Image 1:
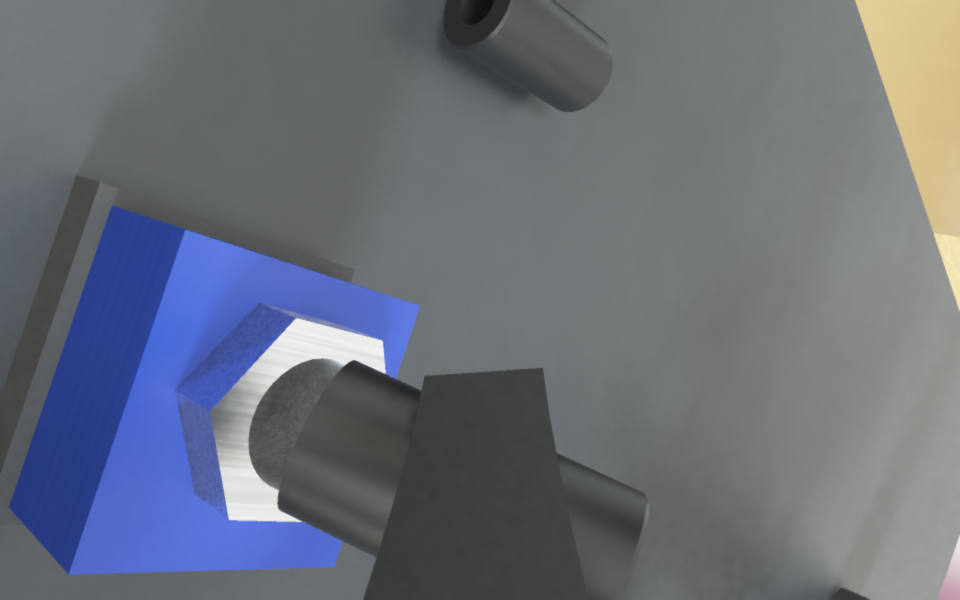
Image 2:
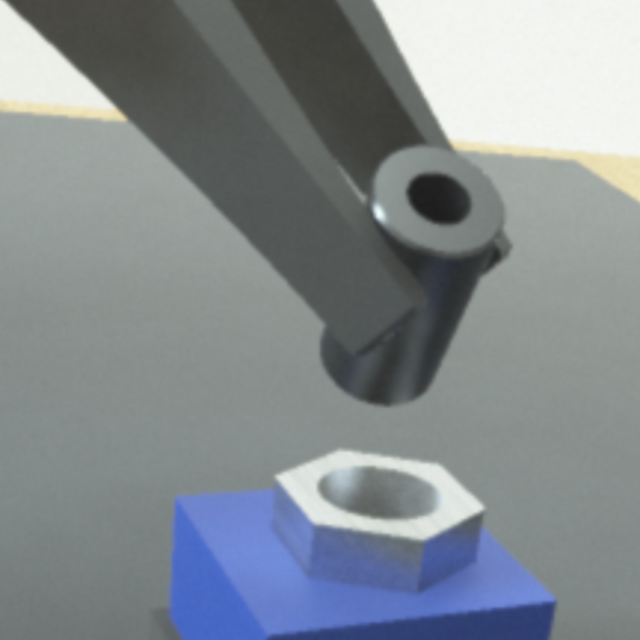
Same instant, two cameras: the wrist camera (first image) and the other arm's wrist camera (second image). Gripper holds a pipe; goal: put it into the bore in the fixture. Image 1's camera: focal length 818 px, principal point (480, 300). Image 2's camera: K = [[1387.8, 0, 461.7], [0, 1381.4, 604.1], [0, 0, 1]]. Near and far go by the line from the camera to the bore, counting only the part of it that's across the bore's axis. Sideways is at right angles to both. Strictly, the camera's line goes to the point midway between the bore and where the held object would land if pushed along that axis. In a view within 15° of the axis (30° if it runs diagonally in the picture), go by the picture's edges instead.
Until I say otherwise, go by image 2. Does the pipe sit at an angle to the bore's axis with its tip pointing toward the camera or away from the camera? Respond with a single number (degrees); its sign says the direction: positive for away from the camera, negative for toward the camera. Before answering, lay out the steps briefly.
If it were straight, the pipe would be seen about 71° from end-on
It's seen about 37° from end-on
Its back end leans 71 - 37 = 34° toward the camera, so its tip points away from the camera
=> 34
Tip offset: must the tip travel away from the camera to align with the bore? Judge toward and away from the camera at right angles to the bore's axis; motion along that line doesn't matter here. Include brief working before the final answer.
Image 2: tip at (378, 355), bore at (380, 492)
Image 1: tip at (320, 434), bore at (310, 425)
Let g be the gap along the axis, d the offset away from image 2's camera, and s the offset to the right in image 2
s ≈ -3.4 mm
In image 2 it looks 26.6 mm out along the axis: 0.91 g + 0.41 d = 26.6
In image 1 it looks 1.9 mm out along the axis: 0.66 g - 0.74 d + 0.13 s = 1.9
Solving: g = 21.9 mm, d = 16.3 mm
=> no
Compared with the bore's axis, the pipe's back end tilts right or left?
right
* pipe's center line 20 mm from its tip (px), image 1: (446, 494)
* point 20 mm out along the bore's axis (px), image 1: (383, 465)
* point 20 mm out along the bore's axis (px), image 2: (392, 395)
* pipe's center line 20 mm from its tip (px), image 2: (402, 293)
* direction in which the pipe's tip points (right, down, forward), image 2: [-0.27, 0.42, 0.87]
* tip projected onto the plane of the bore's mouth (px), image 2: (366, 457)
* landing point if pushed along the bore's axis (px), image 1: (240, 390)
